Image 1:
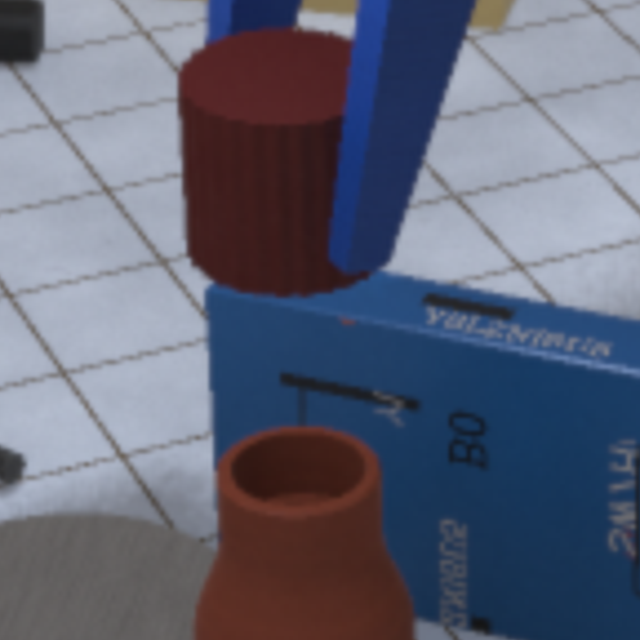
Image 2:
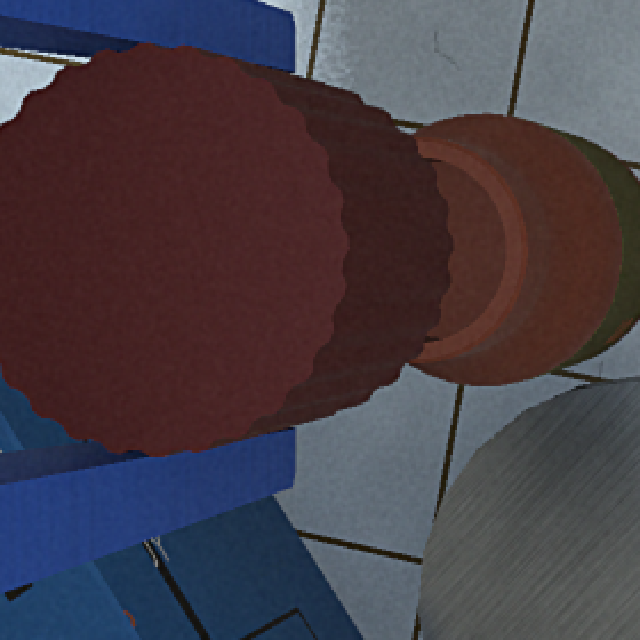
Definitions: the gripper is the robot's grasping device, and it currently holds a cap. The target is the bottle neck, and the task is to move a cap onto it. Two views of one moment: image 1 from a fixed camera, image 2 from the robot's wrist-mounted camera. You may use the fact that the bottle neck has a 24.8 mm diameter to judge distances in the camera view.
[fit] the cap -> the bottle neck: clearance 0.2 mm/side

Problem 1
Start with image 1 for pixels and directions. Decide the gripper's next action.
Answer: It's lined up and straight, so guide it straight on.
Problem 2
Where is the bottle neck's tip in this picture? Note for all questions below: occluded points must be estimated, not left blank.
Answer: [298, 468]
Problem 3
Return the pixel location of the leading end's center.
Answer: [289, 245]
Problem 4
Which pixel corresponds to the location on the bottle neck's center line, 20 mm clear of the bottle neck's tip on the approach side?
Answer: [293, 354]
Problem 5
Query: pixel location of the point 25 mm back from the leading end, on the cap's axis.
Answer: [284, 89]
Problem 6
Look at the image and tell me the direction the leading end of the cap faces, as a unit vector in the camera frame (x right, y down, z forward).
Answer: [-0.02, 0.81, 0.58]
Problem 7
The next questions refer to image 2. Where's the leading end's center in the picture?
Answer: [288, 250]
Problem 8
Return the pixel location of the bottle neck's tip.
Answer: [415, 249]
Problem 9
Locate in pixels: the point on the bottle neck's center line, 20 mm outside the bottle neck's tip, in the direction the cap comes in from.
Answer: [356, 249]
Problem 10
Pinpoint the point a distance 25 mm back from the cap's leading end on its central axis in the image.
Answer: [164, 250]
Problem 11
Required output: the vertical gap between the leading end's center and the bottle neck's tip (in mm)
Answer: 38.3 mm
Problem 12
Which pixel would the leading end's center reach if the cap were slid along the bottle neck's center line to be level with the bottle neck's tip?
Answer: [415, 250]
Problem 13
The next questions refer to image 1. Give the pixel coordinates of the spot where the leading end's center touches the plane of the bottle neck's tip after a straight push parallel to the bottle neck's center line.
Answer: [298, 468]
